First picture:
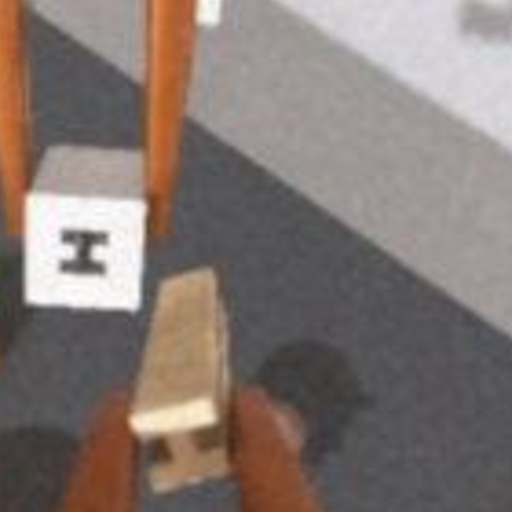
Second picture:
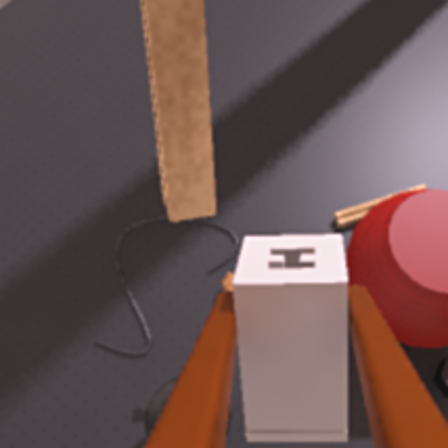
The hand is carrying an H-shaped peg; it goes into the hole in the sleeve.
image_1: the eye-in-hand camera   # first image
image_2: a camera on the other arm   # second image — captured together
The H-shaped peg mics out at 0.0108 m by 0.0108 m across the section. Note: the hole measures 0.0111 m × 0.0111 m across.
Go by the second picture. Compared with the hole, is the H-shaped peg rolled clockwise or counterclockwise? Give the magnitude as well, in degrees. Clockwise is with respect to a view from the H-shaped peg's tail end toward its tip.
Counterclockwise, 21 degrees
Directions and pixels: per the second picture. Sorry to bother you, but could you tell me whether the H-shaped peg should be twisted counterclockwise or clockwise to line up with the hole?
Clockwise
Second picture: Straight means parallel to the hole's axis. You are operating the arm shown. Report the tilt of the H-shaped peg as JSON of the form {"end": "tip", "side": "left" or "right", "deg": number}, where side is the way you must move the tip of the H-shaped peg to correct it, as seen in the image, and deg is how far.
{"end": "tip", "side": "right", "deg": 2}
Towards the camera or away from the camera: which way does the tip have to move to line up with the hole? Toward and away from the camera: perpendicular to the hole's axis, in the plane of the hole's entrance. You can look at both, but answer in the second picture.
Towards
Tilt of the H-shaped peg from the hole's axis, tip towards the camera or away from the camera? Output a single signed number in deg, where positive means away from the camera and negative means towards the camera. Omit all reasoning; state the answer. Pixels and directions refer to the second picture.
9
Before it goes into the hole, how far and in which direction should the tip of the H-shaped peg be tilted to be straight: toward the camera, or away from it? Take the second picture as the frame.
9° toward the camera
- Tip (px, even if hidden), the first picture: (193, 297)
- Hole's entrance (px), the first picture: (84, 253)
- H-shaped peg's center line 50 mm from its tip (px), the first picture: (188, 368)
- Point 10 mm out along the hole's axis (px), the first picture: (80, 269)
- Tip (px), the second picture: (189, 207)
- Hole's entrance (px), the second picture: (291, 257)
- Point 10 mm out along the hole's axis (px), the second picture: (290, 219)
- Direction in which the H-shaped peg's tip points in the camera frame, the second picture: [-0.02, 0.86, 0.52]
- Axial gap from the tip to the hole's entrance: 12 mm
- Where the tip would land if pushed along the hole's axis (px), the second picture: (194, 251)
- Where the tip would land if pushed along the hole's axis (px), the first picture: (191, 277)
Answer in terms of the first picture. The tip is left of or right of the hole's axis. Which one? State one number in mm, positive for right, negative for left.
24
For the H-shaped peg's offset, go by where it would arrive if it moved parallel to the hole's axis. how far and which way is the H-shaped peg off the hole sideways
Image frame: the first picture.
24 mm right
